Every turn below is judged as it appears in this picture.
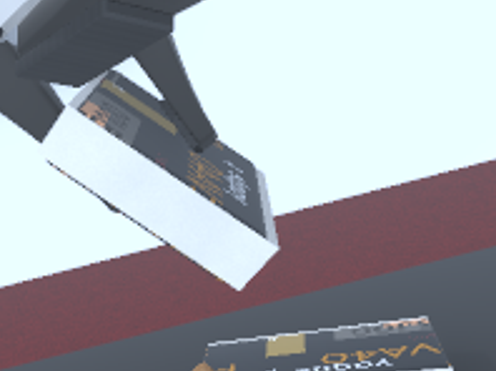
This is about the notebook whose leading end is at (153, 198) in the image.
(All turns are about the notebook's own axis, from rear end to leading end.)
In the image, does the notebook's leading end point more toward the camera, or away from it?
toward

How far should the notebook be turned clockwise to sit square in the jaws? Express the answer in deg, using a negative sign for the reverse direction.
17
